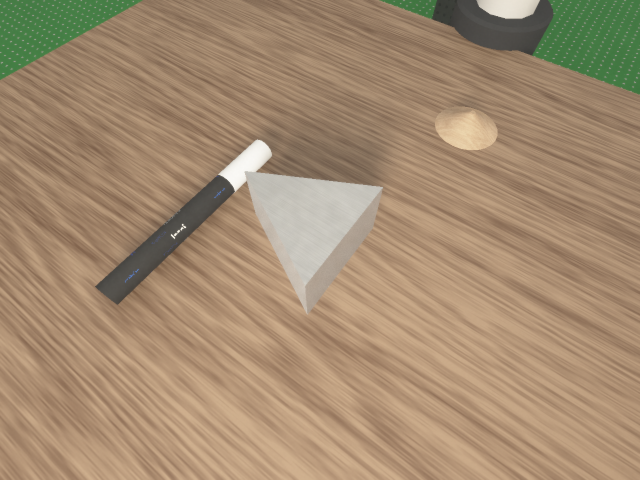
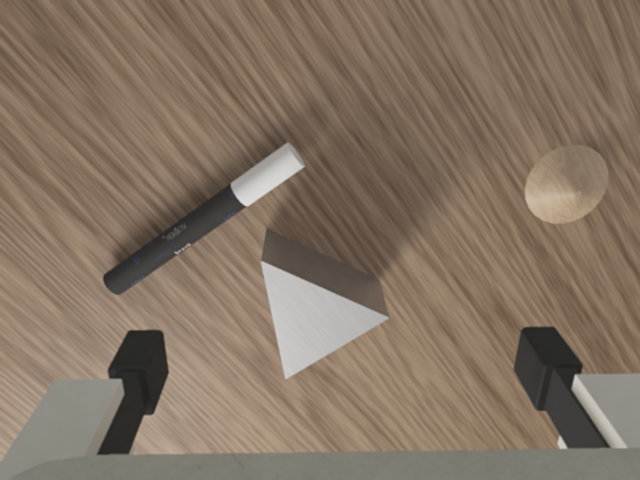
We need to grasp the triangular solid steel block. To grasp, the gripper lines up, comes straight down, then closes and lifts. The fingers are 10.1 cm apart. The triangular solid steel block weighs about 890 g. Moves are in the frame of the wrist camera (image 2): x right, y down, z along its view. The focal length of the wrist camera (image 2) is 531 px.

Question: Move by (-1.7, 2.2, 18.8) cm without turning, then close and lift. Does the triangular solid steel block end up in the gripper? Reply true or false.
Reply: false
